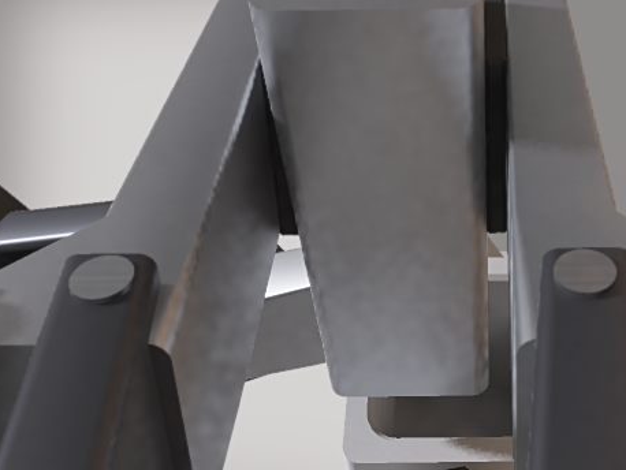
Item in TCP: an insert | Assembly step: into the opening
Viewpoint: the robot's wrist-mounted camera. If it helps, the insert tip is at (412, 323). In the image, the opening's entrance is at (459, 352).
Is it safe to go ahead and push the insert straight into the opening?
Not yet. Move the insert 6 mm right. Then guide it straight in.

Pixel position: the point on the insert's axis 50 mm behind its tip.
(386, 75)

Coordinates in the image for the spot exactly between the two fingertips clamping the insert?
(397, 72)

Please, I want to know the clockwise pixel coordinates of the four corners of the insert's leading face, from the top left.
(342, 258), (488, 256), (489, 395), (329, 397)

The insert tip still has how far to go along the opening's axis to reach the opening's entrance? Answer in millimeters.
7 mm

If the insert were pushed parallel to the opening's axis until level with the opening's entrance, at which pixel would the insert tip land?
(415, 351)

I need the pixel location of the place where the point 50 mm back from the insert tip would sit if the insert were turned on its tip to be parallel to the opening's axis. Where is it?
(386, 75)

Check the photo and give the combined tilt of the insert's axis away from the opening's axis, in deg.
0°
